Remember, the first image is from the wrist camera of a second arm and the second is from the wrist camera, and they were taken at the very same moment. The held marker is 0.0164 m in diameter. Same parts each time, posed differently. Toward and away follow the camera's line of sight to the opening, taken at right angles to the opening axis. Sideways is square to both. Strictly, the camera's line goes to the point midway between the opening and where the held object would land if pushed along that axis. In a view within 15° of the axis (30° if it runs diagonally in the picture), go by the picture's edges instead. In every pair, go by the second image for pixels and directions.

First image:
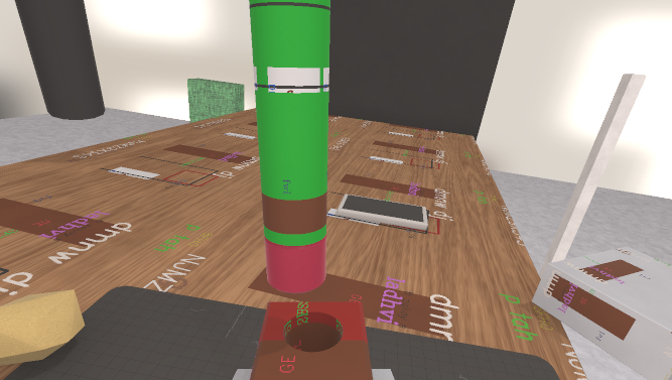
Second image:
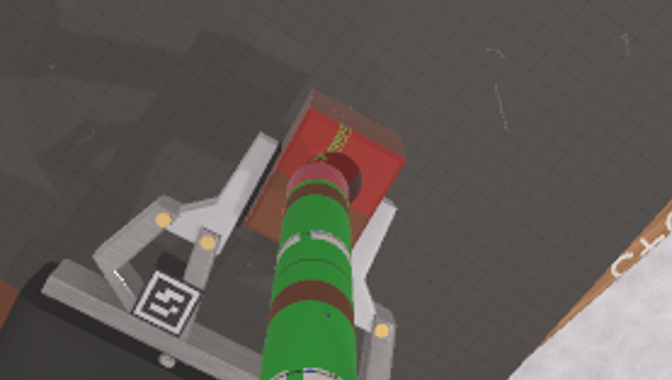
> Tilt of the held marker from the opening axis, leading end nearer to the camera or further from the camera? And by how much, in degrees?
0°
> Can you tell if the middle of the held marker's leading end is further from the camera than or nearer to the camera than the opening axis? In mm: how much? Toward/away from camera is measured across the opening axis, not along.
3.0 mm nearer
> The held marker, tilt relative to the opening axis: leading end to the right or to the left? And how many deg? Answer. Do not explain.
1° left
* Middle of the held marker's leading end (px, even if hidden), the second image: x=317, y=190
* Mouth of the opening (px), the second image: x=331, y=181

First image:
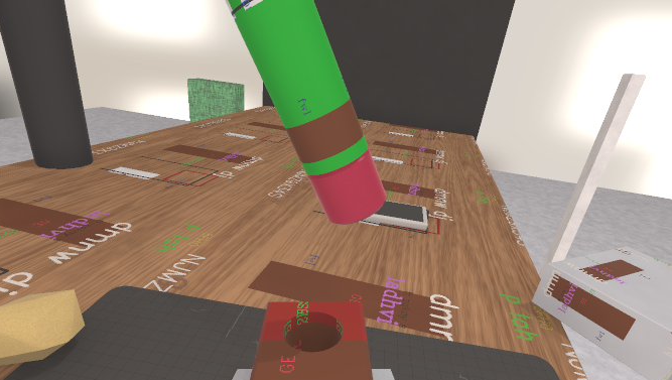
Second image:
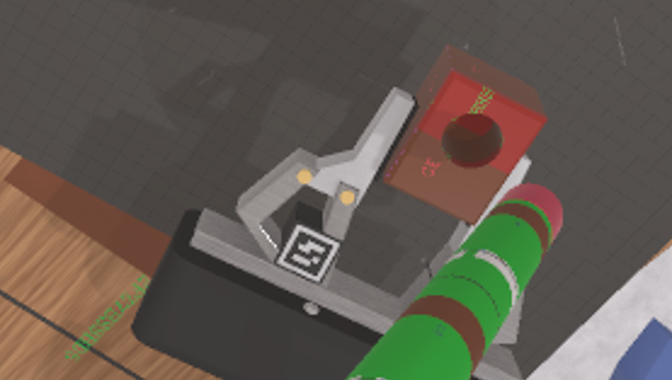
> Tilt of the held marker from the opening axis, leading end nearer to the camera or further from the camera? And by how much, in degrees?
15° further
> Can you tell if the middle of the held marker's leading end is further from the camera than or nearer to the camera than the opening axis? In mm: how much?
6.0 mm further
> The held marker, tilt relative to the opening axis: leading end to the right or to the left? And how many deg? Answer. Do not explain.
18° right
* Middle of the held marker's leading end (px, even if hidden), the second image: x=531, y=212
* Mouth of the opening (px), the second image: x=471, y=141

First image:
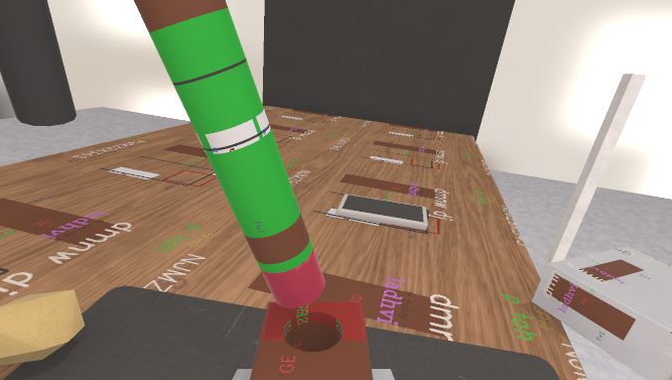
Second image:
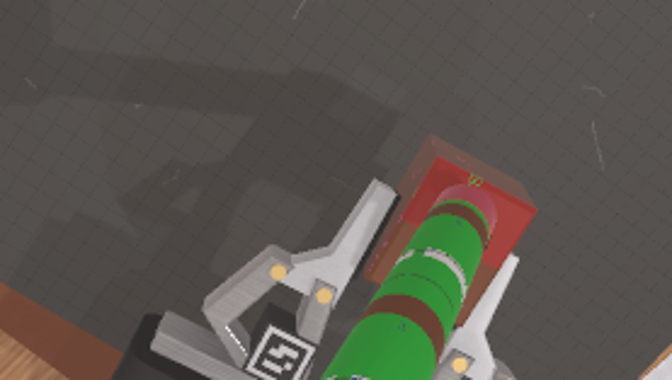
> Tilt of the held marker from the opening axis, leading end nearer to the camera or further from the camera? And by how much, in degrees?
7° further
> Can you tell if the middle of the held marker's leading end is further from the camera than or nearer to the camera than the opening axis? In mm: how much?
8.3 mm nearer
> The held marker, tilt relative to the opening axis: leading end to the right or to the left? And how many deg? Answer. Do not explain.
15° right
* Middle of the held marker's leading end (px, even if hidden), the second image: x=465, y=212
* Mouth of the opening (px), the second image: x=459, y=232

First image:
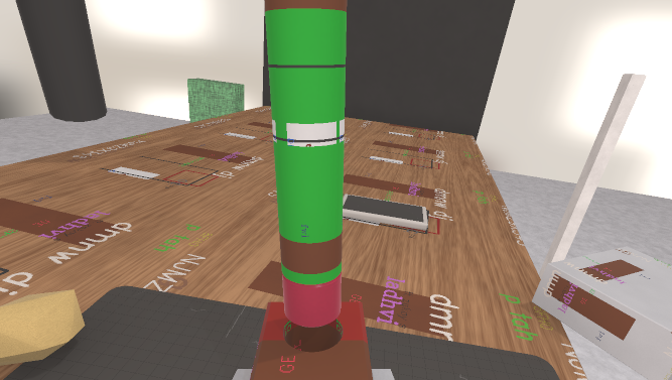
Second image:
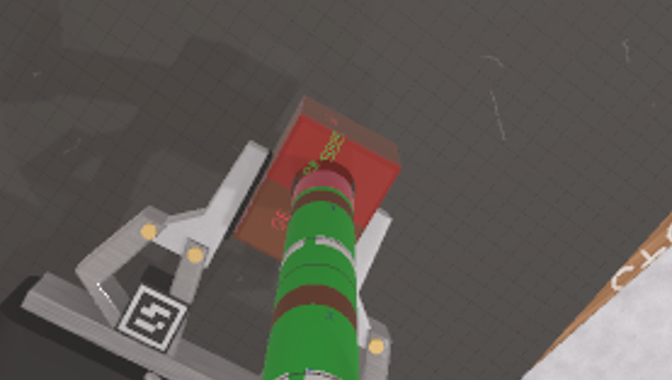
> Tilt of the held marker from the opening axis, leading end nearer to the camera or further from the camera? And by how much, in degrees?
0°
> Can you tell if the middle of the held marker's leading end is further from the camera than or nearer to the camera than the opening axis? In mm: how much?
0.2 mm nearer
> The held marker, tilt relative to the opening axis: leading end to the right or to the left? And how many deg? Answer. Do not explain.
0°
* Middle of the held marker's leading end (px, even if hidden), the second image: x=323, y=197
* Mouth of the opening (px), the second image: x=323, y=190

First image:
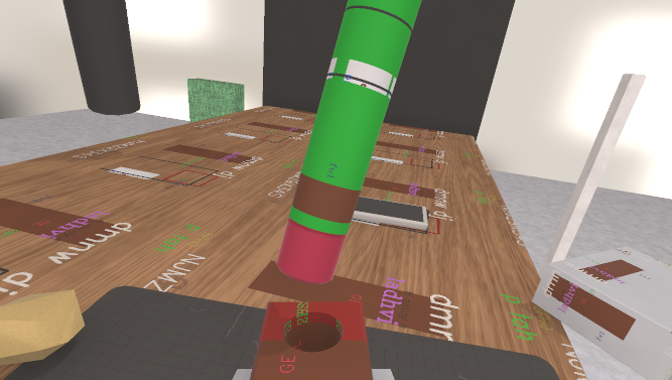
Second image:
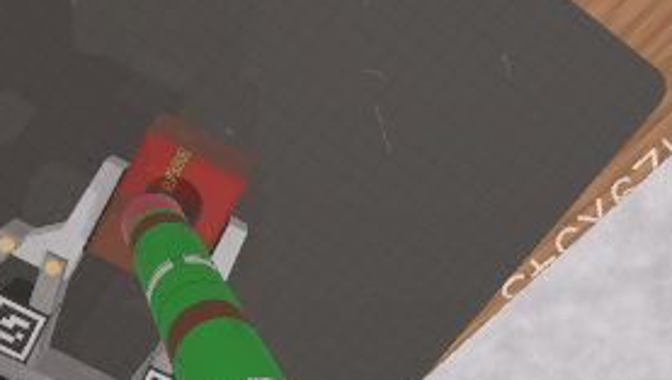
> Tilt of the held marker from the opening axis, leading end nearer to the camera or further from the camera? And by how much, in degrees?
12° further
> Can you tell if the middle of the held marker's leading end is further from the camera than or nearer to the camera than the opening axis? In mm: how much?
1.2 mm nearer
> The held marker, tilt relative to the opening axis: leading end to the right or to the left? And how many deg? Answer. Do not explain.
16° left
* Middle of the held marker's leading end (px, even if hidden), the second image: x=152, y=221
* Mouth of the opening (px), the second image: x=171, y=205

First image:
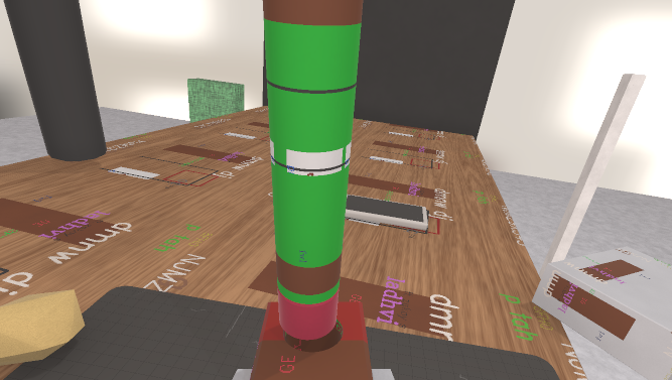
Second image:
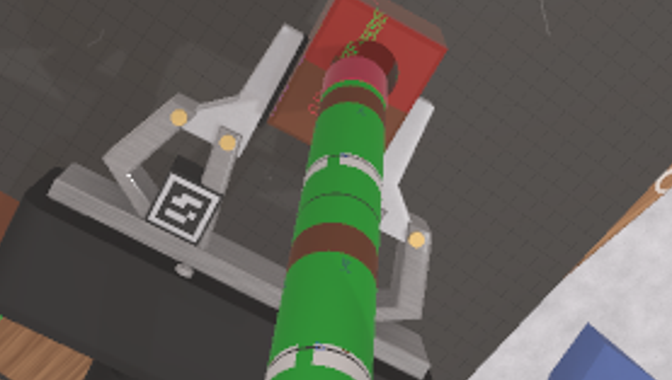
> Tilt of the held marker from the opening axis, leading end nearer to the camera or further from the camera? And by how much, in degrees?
10° nearer
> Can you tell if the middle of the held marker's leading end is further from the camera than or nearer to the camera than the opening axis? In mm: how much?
1.2 mm further
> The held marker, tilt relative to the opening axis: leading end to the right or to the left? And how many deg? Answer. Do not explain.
2° right
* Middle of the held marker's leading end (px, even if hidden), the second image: x=355, y=83
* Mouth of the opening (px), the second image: x=364, y=73
